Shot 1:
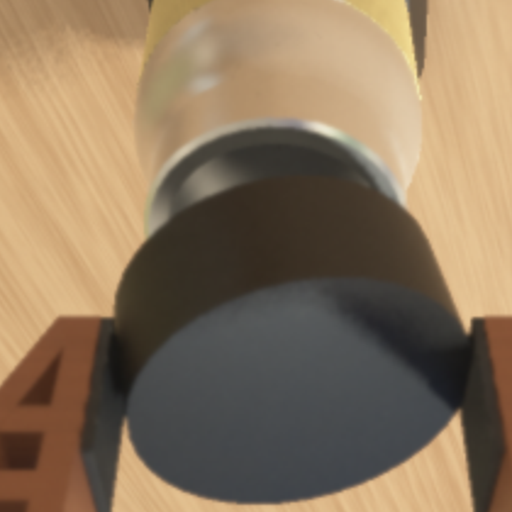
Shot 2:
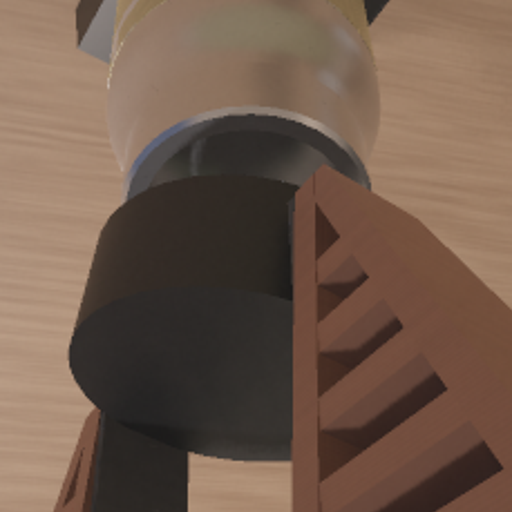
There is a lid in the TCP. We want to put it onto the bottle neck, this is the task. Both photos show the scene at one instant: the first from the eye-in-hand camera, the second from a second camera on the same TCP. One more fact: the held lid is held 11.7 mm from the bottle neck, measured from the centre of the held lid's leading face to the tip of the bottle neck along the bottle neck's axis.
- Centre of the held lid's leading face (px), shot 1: (276, 304)
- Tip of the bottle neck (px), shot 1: (276, 236)
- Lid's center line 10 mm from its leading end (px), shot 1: (293, 370)
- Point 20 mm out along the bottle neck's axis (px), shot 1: (274, 356)
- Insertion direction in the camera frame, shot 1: [0.00, -0.76, 0.65]
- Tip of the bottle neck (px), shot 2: (246, 216)
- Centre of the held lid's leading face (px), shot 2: (247, 281)
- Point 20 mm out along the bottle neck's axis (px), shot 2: (250, 332)
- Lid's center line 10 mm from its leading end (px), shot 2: (236, 350)
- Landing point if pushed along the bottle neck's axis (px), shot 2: (245, 216)
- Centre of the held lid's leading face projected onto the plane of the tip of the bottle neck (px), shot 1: (277, 237)
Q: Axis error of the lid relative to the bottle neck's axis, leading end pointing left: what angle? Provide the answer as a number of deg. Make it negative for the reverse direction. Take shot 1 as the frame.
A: 11.3
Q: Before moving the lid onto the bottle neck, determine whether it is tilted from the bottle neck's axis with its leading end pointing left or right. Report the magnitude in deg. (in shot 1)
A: Left, 11.3°
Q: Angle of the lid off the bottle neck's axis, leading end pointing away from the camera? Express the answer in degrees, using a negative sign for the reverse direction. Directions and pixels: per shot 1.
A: -2.5
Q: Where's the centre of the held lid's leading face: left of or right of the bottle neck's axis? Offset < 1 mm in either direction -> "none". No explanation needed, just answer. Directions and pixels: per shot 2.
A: none
